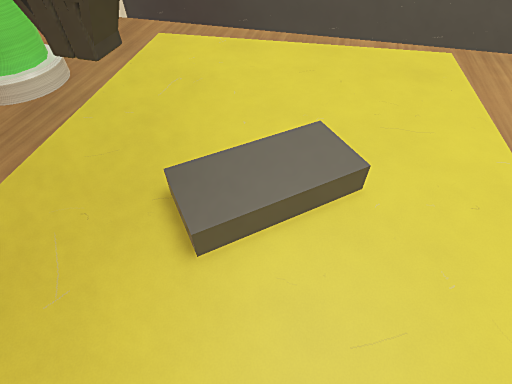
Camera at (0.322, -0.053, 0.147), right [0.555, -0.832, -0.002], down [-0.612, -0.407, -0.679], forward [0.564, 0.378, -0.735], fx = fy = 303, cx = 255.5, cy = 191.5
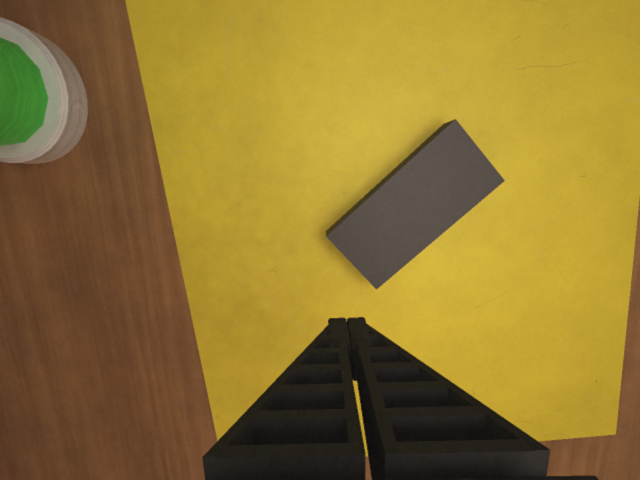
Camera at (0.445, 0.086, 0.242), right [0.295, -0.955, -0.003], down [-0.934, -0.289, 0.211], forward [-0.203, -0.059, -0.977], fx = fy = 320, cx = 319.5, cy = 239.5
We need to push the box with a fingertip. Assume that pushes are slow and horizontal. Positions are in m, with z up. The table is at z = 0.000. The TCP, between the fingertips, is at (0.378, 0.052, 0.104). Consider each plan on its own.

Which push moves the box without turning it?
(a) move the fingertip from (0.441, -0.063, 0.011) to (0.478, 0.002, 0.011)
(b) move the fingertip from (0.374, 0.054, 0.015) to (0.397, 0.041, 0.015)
(b)
